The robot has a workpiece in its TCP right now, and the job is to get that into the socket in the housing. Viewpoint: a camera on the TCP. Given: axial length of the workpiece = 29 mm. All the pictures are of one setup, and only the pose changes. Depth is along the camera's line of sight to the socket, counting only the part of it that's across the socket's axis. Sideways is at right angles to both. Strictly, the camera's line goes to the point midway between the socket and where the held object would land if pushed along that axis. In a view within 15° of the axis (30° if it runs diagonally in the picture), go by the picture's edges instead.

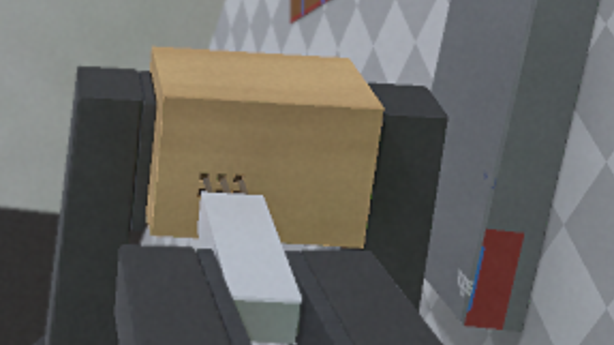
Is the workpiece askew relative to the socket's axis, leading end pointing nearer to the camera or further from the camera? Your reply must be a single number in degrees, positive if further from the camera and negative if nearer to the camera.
0.0
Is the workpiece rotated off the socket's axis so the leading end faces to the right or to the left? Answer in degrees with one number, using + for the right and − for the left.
-0.1
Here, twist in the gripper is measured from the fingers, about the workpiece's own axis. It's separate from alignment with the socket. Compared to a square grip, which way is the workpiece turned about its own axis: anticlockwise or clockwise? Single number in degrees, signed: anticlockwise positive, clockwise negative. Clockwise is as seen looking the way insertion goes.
0.1
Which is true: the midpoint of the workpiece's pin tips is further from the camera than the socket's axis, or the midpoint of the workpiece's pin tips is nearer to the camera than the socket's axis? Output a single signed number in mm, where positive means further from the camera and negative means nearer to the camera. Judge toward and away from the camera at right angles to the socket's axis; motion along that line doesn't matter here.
0

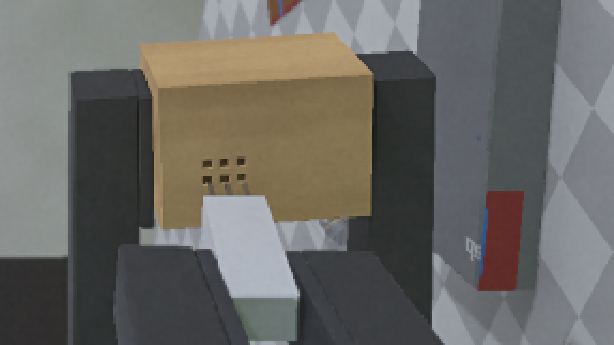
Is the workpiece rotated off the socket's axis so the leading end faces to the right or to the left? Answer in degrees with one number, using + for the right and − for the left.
4.9
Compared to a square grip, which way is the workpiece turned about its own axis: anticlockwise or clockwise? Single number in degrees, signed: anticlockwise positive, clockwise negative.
4.5
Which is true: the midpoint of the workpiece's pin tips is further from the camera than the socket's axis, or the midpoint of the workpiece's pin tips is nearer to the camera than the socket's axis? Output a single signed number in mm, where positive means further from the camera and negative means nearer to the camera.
2

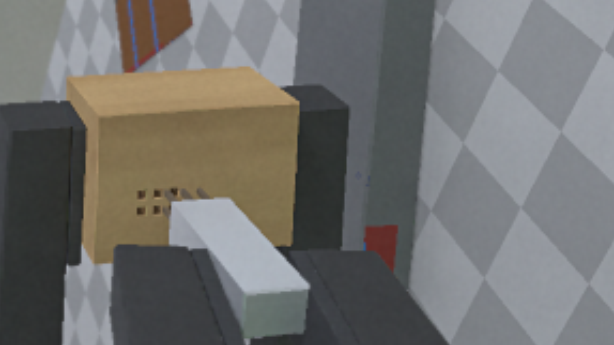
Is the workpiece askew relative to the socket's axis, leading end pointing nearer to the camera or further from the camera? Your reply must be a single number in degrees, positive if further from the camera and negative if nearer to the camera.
-1.7
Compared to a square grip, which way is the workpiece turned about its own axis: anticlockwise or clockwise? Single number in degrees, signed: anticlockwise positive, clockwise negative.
-0.1

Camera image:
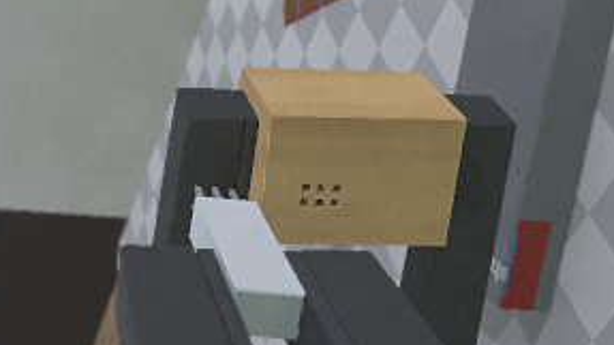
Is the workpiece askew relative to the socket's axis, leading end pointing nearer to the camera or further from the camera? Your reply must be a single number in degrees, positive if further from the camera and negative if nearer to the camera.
4.8
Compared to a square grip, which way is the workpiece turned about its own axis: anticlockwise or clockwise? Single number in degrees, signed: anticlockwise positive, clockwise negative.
-3.8
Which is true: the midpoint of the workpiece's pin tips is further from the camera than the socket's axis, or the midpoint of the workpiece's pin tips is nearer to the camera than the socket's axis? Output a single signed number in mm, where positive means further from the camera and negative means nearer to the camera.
-16

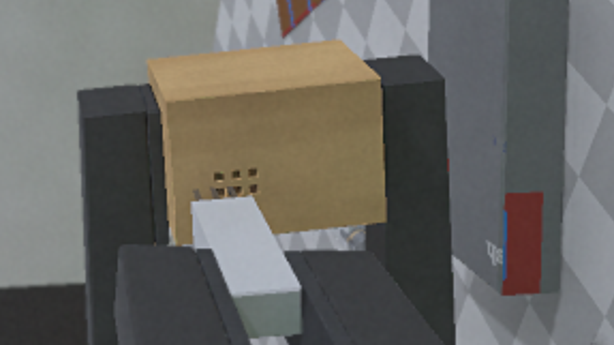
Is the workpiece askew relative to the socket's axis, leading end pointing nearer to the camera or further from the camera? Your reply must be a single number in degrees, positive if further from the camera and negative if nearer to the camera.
0.0
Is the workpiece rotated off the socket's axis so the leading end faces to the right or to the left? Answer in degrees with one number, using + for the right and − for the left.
0.0
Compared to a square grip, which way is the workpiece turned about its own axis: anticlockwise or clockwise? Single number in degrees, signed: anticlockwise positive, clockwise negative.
7.2

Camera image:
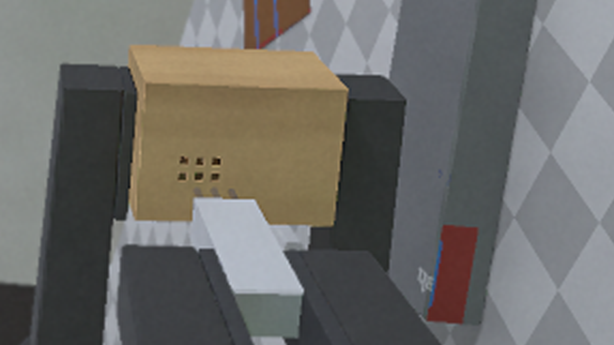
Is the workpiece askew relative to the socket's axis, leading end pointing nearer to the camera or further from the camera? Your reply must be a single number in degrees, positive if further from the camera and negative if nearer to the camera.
0.0
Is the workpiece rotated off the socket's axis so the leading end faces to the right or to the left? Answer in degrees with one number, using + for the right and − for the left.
0.0
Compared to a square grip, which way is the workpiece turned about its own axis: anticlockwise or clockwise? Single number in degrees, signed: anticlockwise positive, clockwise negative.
0.0
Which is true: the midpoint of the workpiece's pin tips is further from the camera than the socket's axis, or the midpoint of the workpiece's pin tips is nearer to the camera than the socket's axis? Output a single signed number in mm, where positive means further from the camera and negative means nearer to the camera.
0

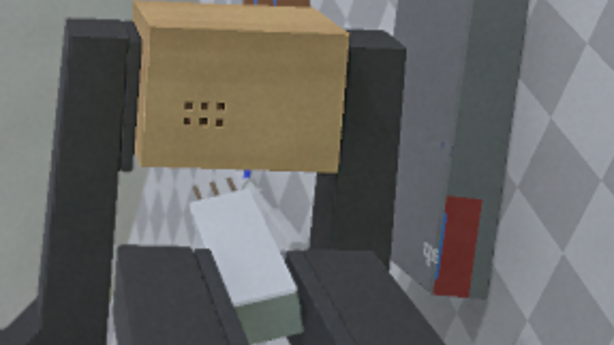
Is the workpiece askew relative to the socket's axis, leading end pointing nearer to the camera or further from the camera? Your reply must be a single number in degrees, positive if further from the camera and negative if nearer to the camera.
-5.5
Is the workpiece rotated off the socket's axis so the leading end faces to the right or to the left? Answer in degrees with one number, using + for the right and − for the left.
3.5
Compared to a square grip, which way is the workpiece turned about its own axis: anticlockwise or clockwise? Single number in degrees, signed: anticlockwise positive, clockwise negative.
16.7
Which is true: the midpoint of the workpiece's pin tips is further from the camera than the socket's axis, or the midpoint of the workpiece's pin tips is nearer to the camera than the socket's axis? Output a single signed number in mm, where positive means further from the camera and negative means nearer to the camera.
6

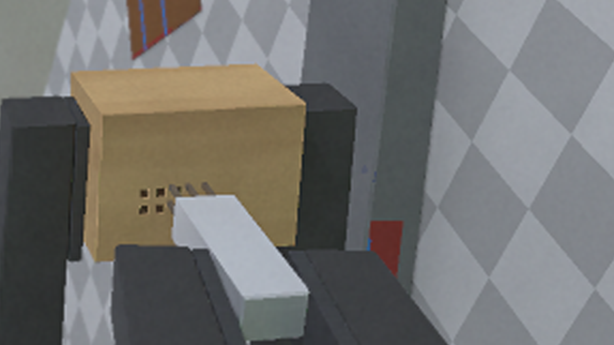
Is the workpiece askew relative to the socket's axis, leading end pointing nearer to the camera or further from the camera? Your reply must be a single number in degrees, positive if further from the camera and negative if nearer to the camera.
-2.0
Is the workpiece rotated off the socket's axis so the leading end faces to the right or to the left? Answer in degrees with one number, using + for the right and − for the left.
1.6
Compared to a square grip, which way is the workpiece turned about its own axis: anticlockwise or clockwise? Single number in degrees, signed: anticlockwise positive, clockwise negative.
-0.4
